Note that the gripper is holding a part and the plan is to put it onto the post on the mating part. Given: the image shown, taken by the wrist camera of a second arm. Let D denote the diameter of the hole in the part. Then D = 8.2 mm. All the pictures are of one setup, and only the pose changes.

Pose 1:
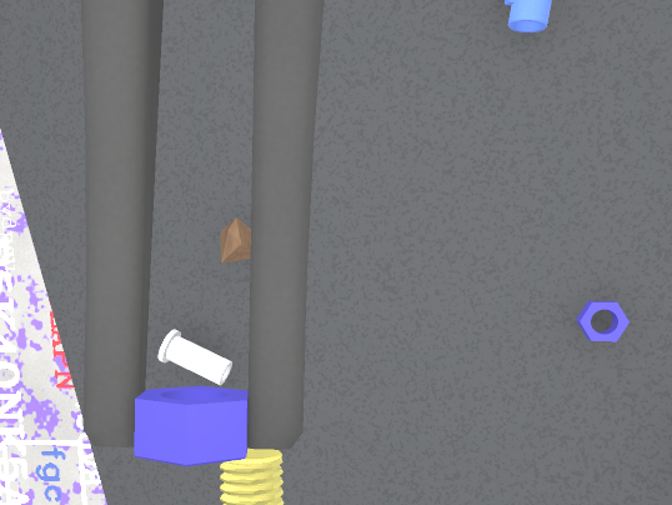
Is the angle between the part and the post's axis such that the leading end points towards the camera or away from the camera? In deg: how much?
1.9 degrees away

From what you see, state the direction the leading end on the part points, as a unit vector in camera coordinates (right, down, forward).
[-0.01, 1.00, 0.01]

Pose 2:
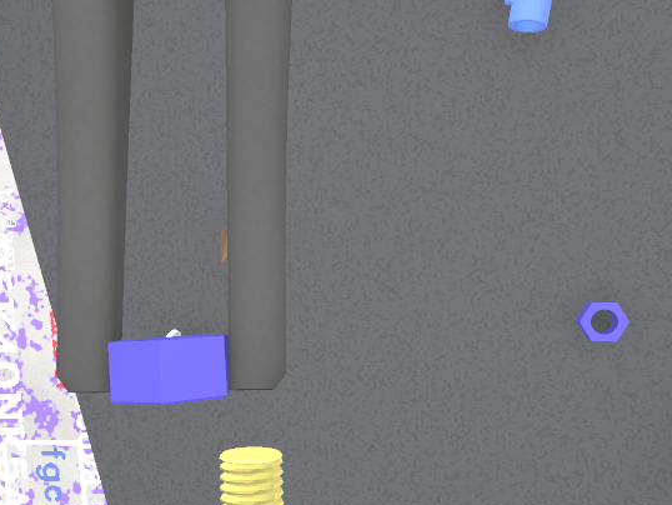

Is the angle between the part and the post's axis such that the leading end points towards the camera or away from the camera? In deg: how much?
0.2 degrees towards

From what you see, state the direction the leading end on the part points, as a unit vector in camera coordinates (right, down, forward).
[0.06, 1.00, -0.02]

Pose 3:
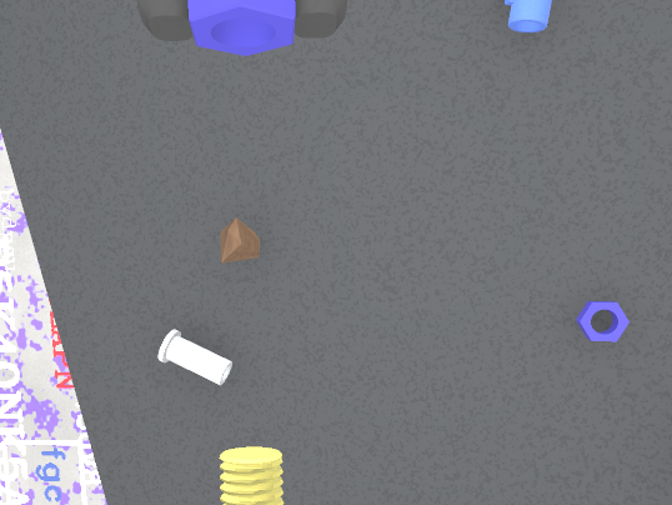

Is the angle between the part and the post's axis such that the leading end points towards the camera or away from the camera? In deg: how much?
0.0 degrees

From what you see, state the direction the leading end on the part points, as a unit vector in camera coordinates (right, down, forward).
[0.02, 1.00, -0.02]

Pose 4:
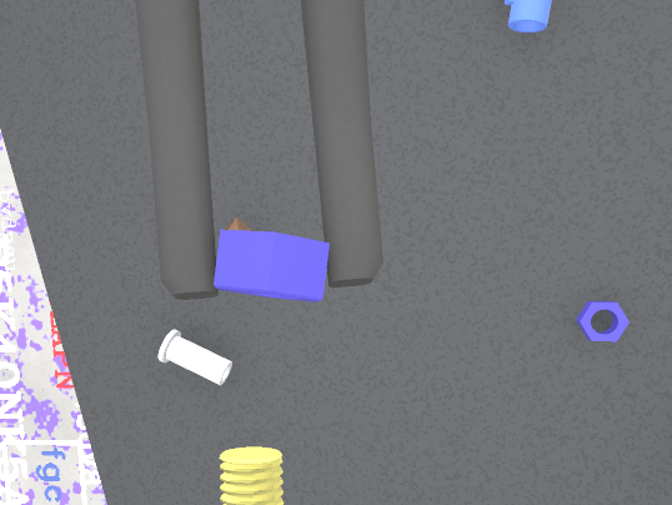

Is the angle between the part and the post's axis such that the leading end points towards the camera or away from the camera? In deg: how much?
0.0 degrees

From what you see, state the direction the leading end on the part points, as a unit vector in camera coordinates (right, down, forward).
[-0.12, 0.99, -0.03]

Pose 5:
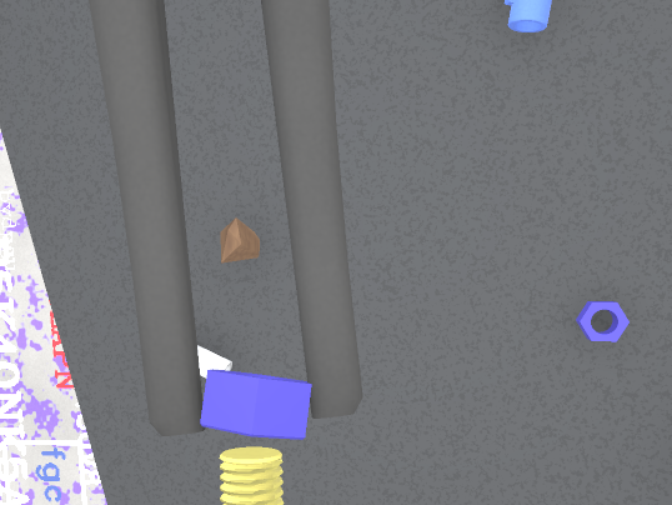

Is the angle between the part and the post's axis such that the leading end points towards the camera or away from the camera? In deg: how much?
3.3 degrees towards

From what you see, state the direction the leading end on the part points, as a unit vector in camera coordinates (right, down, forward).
[-0.13, 0.99, -0.09]

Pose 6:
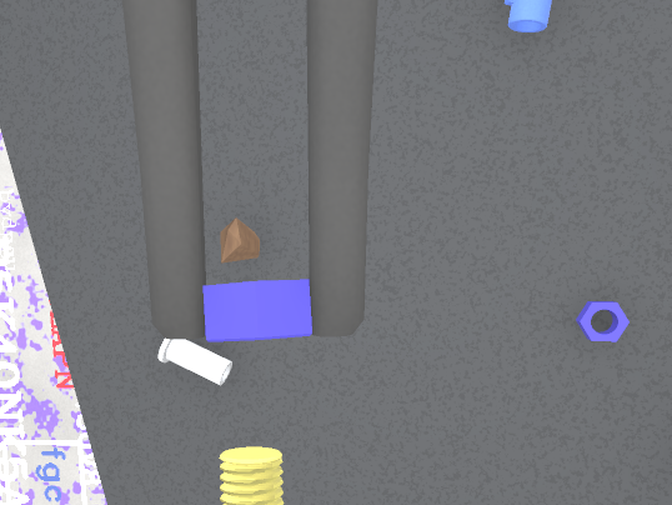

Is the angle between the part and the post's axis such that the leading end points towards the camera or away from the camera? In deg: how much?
0.1 degrees towards

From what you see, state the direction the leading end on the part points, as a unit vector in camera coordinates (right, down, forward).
[0.06, 1.00, -0.02]

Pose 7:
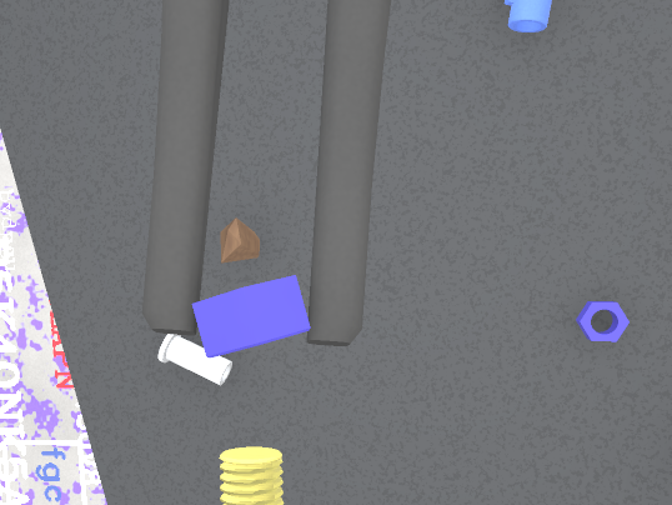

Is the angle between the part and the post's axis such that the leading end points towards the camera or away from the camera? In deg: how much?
1.4 degrees towards

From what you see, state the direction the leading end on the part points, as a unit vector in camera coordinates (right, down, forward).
[0.27, 0.96, -0.04]

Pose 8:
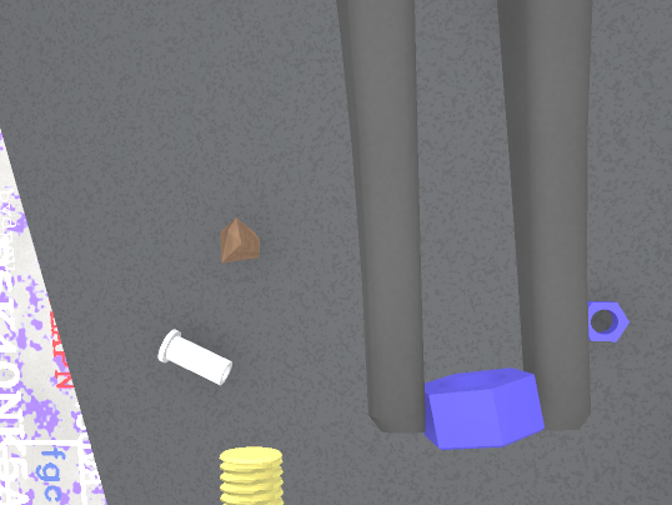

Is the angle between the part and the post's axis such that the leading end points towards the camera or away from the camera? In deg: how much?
2.9 degrees away

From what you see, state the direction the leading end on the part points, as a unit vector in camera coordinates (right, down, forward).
[0.19, 0.98, 0.00]
